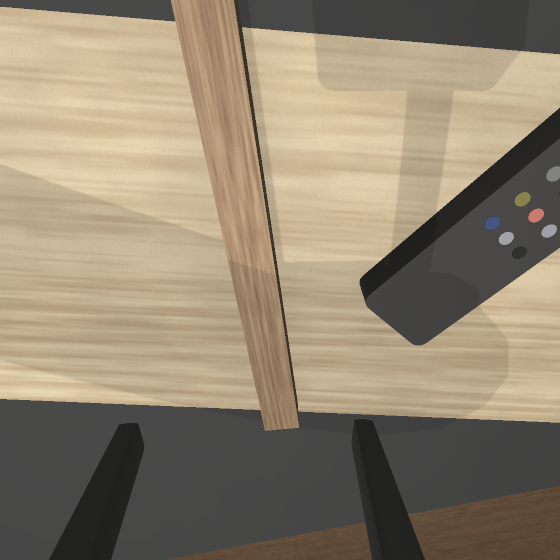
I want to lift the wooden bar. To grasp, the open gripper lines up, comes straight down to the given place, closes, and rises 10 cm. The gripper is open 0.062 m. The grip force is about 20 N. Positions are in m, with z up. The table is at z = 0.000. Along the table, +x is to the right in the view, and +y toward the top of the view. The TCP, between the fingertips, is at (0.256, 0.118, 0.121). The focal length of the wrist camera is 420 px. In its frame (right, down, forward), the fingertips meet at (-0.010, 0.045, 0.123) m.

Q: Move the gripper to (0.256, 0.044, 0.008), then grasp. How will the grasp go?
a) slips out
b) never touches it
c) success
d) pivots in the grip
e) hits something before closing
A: c

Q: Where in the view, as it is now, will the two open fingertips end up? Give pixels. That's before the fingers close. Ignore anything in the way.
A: (212, 357) and (313, 356)

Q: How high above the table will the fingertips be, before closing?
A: 0.008 m
